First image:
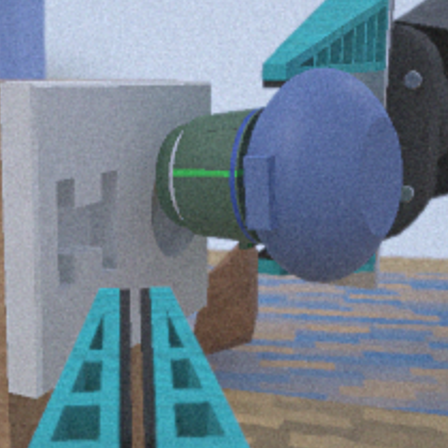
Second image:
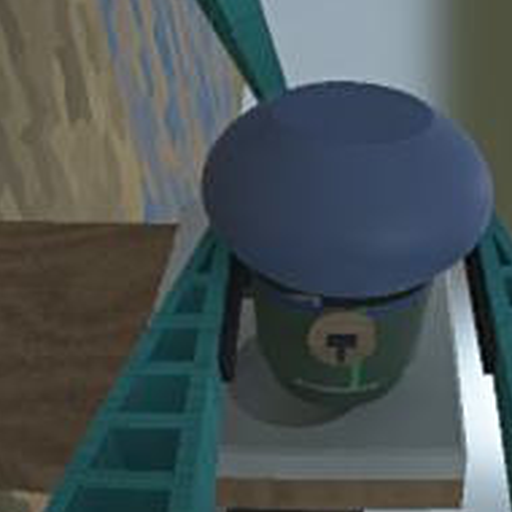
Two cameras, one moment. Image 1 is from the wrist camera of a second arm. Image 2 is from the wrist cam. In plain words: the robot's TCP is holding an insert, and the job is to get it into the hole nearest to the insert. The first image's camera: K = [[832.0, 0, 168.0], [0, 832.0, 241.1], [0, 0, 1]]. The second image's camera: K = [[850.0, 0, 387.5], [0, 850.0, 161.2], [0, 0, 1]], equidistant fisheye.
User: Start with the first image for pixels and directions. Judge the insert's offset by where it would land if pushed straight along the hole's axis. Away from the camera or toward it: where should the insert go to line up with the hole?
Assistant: Away from it

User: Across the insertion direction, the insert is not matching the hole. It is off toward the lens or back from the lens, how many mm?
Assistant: Toward the lens, 1.6 mm.

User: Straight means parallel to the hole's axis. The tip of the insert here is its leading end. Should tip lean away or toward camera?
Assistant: toward

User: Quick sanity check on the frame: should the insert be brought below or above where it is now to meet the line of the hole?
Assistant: Below

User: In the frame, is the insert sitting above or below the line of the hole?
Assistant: Above

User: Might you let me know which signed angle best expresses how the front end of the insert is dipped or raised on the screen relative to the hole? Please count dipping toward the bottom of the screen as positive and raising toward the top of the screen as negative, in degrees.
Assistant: +3.2°

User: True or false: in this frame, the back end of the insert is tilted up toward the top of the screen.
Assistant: True

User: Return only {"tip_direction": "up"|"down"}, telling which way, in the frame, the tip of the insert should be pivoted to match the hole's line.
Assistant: {"tip_direction": "up"}
